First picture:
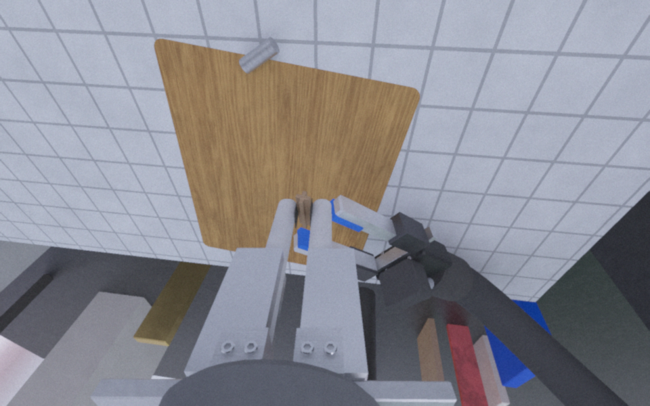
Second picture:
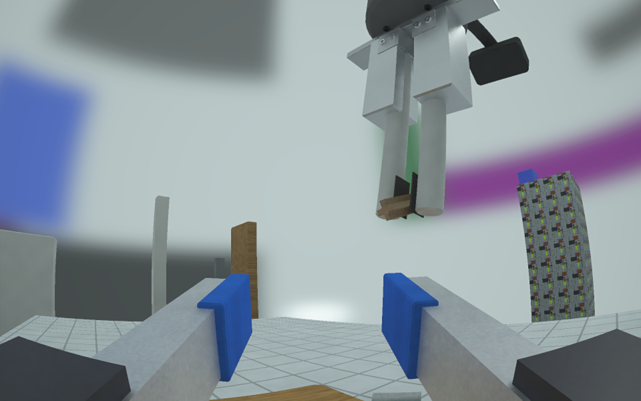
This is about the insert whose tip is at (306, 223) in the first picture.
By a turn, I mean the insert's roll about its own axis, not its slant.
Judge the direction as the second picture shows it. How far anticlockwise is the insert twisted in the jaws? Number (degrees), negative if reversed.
+13
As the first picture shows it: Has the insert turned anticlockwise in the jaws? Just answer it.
No
